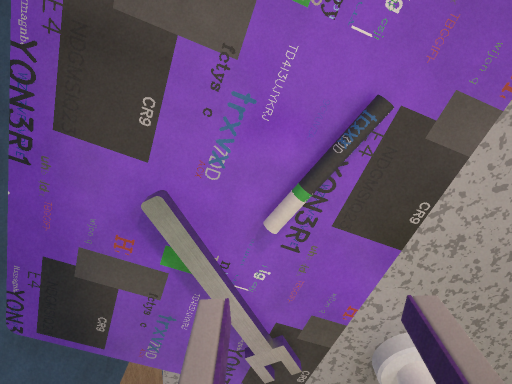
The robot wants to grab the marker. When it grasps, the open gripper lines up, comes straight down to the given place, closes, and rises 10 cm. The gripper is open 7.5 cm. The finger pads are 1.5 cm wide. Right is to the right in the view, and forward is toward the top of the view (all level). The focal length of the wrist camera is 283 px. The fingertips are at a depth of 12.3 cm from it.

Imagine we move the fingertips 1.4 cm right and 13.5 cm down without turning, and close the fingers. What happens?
It's held firmly, and lifts cleanly.
